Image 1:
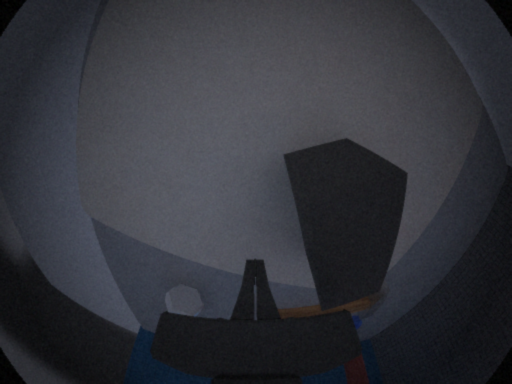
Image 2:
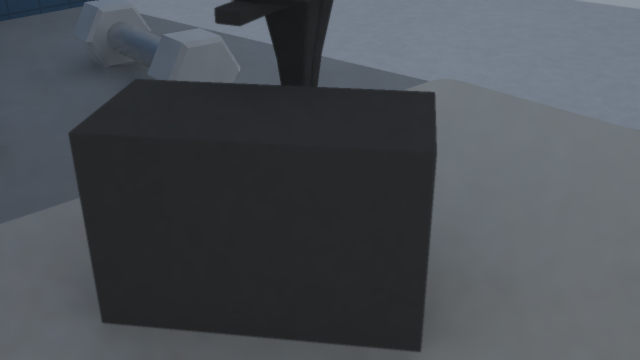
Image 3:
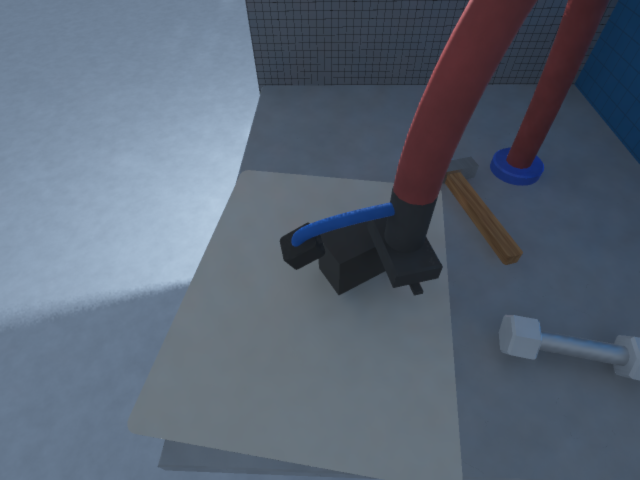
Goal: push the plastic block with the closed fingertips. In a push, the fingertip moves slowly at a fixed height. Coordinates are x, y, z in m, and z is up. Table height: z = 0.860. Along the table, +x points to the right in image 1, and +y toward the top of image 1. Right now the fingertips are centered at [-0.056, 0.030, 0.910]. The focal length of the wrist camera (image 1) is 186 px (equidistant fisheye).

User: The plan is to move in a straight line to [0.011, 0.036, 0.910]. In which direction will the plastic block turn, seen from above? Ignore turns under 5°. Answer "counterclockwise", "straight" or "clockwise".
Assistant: counterclockwise

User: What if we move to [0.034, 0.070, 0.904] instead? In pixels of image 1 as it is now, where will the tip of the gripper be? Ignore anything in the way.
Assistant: [371, 211]

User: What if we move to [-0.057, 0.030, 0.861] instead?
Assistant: [252, 224]

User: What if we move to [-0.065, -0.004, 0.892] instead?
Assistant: [244, 271]
